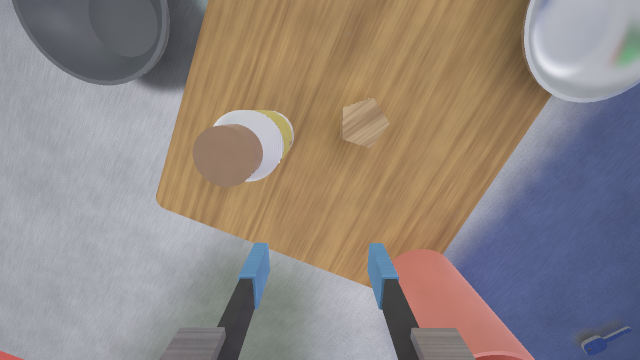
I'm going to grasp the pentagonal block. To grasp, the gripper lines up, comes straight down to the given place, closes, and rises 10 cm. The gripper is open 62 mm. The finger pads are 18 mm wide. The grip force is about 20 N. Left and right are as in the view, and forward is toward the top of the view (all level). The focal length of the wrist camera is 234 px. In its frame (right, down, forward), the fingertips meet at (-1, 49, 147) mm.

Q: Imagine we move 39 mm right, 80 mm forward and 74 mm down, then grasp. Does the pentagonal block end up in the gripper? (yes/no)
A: yes
